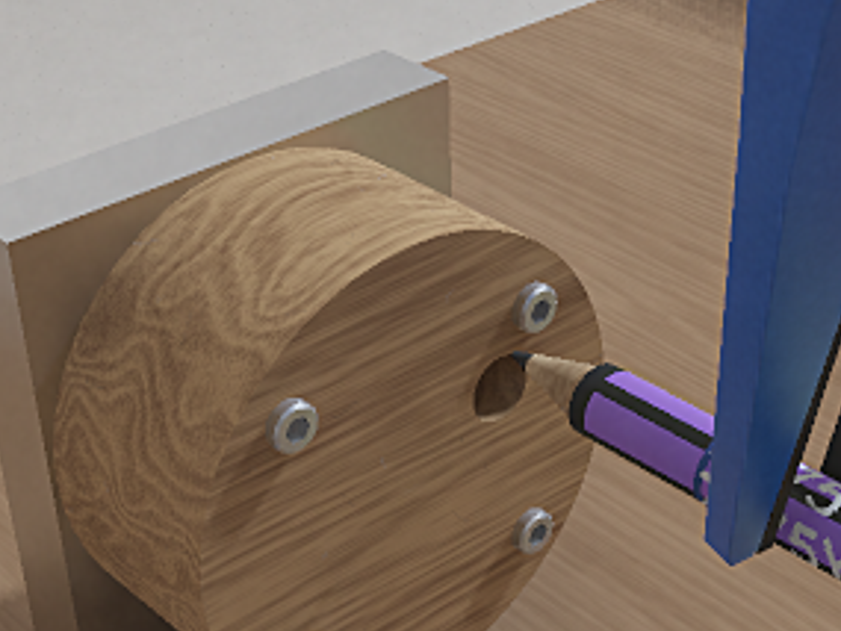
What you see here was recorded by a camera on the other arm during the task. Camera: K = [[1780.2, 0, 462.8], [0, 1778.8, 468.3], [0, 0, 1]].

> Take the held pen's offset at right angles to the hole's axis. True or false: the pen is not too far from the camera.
True
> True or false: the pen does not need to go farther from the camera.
False
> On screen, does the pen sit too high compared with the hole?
Yes
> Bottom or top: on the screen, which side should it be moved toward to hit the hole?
bottom
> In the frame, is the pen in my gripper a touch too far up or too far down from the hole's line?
up
